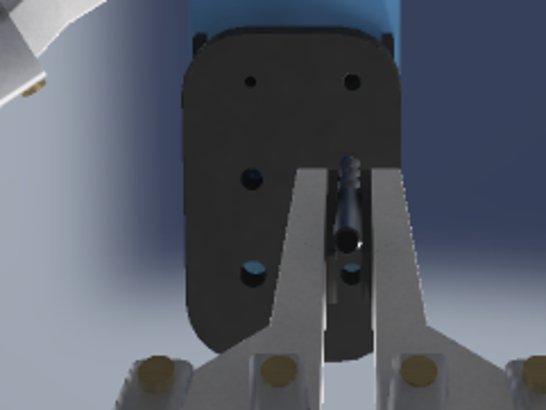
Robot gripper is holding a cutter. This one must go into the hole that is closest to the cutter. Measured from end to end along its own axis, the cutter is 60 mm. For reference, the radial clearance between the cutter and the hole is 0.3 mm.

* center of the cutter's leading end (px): [350, 161]
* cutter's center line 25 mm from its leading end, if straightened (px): [351, 213]
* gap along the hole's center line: 65.7 mm

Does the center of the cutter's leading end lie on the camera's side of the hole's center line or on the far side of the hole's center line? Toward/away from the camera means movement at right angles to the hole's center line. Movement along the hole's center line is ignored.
camera's side

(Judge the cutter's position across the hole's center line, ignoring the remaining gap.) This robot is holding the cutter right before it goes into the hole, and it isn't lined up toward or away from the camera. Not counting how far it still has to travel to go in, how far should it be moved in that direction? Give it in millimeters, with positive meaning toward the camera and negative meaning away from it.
-2.4 mm

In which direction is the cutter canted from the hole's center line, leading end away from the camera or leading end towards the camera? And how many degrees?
10° away

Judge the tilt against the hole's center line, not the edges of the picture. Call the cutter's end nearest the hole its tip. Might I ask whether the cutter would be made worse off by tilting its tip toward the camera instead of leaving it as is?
No
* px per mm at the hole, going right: 3.8
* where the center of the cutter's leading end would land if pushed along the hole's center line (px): [350, 73]

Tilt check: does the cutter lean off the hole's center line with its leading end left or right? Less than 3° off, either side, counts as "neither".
neither
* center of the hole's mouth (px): [351, 81]
